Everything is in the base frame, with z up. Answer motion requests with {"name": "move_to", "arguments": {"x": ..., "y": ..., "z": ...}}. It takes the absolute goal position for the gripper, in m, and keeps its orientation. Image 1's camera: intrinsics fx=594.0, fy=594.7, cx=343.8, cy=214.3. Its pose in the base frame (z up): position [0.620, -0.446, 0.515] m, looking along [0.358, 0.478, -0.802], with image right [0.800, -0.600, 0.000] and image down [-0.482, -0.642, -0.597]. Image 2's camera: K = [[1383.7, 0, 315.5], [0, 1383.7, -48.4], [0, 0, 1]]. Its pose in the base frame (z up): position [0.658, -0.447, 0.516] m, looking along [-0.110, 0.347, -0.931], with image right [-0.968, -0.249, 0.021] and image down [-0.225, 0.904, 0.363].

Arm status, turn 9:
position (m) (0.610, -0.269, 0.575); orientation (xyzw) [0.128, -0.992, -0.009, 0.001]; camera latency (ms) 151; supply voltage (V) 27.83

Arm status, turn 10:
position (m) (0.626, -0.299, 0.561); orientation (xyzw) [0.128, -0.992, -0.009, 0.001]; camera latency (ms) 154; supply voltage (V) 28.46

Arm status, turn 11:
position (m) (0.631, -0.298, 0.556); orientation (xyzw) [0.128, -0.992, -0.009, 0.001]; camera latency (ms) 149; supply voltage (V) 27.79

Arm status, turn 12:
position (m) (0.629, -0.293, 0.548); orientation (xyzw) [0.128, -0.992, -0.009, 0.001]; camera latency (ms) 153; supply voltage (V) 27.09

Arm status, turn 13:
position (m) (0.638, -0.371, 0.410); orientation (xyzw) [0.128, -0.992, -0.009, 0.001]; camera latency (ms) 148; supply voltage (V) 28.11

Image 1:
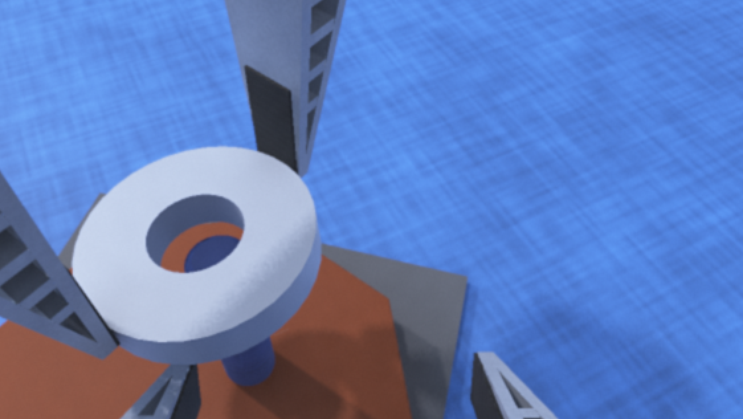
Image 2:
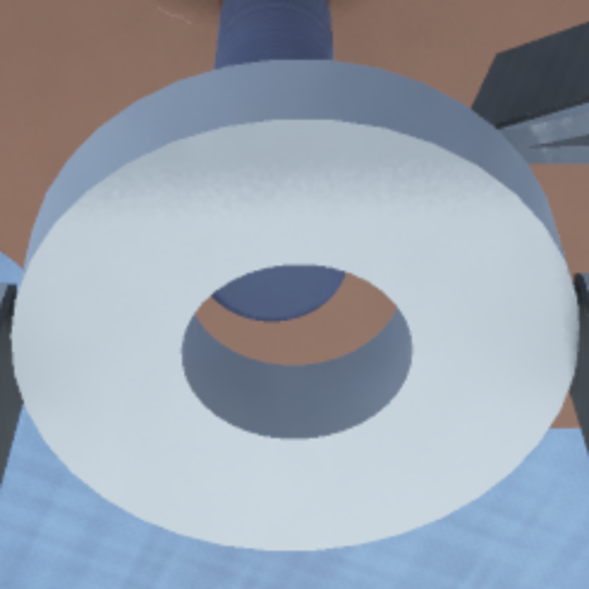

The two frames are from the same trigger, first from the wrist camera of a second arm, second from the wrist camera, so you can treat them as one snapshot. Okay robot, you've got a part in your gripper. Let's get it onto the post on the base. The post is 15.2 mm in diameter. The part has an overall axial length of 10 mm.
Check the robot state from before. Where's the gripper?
(0.638, -0.371, 0.410)

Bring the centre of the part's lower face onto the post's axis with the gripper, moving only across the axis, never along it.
{"name": "move_to", "arguments": {"x": 0.640, "y": -0.370, "z": 0.410}}

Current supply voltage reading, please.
28.11 V

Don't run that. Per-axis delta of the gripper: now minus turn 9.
(0.028, -0.102, -0.165)

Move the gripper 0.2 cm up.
{"name": "move_to", "arguments": {"x": 0.638, "y": -0.371, "z": 0.412}}
